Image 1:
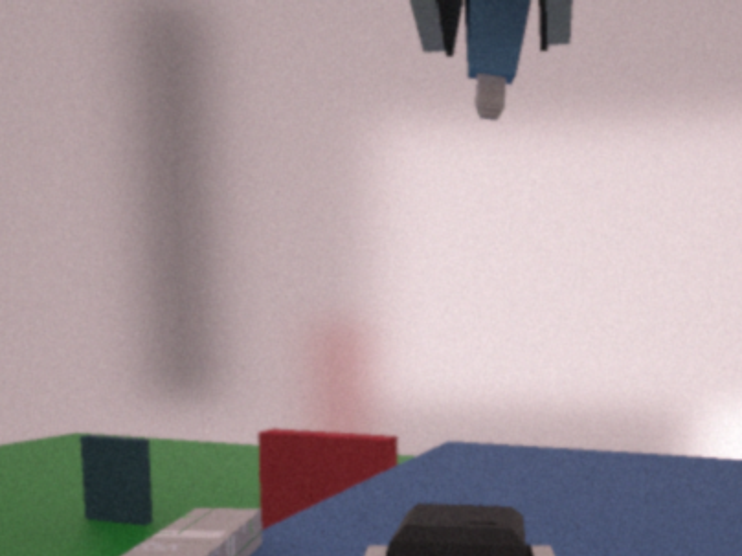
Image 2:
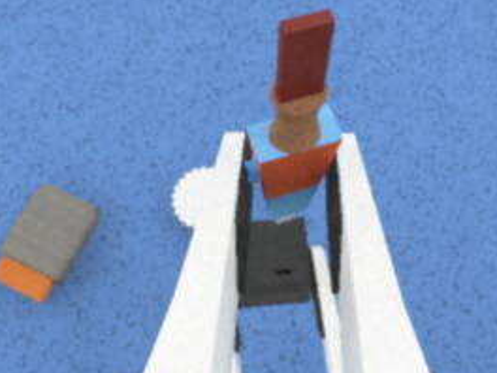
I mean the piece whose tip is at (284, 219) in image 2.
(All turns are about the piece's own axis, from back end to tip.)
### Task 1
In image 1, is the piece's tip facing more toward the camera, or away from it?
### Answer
Toward
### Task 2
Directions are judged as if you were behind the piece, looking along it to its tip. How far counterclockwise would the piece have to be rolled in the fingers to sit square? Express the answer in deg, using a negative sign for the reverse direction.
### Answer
-20
